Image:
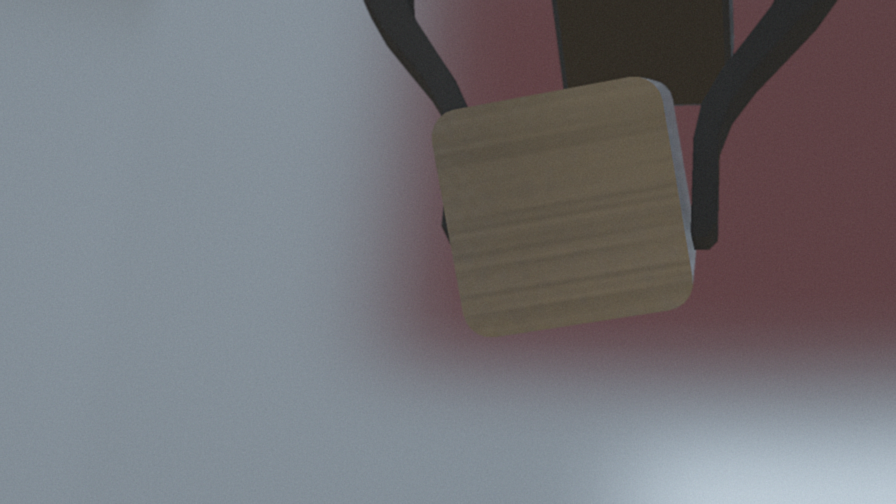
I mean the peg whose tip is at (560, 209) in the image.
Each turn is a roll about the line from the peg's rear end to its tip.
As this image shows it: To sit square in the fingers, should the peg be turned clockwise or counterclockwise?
clockwise
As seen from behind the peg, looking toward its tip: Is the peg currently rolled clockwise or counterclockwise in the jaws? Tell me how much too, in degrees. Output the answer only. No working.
clockwise, 8.8 degrees
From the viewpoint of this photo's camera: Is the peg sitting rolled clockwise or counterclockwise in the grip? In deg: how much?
counterclockwise, 8.8 degrees
